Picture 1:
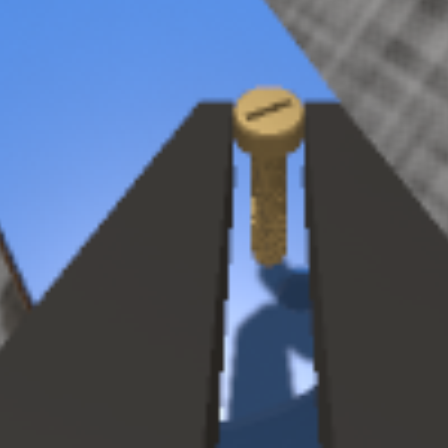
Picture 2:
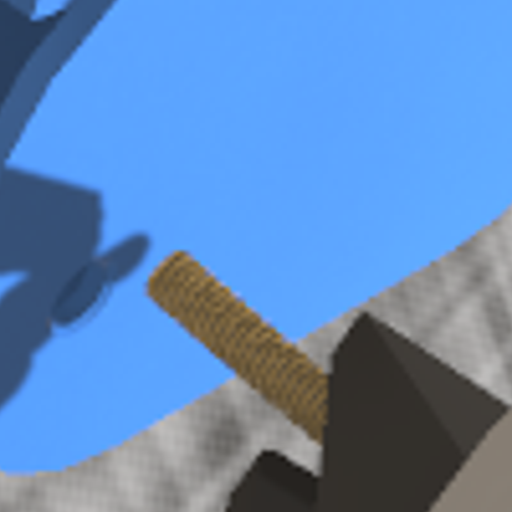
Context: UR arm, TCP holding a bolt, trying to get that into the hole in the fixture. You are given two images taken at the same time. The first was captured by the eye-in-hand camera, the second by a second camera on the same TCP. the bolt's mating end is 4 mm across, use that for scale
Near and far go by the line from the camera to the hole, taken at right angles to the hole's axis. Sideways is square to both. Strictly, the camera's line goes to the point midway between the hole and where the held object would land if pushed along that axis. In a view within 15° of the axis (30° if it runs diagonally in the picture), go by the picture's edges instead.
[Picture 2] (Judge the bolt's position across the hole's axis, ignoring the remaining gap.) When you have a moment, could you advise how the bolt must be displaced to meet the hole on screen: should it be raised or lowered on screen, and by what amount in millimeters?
Lowered, 4.4 mm

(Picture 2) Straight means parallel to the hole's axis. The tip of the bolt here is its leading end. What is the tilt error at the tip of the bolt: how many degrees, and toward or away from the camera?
5° toward the camera

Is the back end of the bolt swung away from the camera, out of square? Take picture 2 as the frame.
Yes

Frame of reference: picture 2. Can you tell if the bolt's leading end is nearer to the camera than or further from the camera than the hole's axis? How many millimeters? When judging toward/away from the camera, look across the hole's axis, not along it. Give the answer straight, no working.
2.3 mm further
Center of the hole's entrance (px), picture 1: [301, 288]
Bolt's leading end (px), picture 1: [268, 253]
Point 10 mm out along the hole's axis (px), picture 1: [295, 238]
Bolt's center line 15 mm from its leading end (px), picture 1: [268, 165]
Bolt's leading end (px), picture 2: [165, 272]
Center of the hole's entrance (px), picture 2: [84, 297]
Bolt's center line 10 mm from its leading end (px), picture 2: [277, 370]
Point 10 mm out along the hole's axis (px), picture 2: [197, 386]
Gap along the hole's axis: 2.3 mm
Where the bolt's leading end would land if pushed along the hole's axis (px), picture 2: [139, 253]
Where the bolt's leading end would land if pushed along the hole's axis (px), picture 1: [270, 264]

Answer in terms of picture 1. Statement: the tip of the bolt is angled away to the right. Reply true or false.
false

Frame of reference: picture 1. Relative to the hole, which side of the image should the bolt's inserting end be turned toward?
Right
